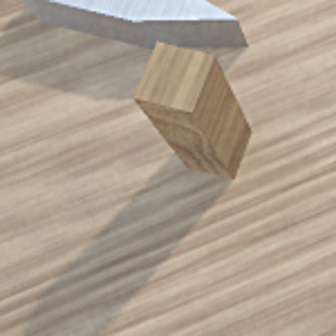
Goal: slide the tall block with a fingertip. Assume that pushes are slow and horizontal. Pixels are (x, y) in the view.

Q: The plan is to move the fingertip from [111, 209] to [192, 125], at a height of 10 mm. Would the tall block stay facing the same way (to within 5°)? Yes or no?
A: No
